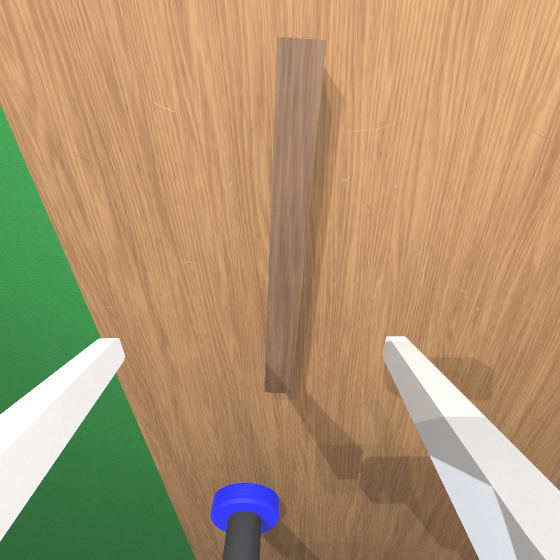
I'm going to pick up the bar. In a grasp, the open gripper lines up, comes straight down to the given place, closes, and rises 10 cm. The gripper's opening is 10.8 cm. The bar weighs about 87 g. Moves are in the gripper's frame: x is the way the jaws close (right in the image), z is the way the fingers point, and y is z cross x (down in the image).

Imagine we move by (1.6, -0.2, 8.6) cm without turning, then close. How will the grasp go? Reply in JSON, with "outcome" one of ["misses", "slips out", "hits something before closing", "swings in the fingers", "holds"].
{"outcome": "holds"}
